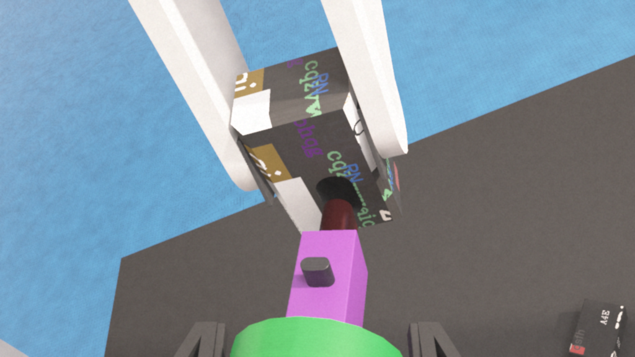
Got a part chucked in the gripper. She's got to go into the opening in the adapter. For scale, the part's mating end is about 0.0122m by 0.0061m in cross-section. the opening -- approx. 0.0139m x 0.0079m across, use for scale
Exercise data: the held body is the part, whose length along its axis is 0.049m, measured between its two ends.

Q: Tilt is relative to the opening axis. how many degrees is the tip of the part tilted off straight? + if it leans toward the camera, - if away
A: -2°
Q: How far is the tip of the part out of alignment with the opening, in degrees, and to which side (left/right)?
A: 8 degrees, right
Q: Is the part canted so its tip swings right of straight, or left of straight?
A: Right
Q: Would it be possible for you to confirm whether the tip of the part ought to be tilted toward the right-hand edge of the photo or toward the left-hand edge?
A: It ought to be tilted toward the left-hand edge.
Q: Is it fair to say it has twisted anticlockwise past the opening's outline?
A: No
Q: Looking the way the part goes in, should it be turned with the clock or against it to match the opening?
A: Against it
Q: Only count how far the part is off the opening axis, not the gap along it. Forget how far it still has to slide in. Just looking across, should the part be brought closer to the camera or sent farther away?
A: closer
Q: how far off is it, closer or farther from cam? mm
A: farther, 2.7 mm
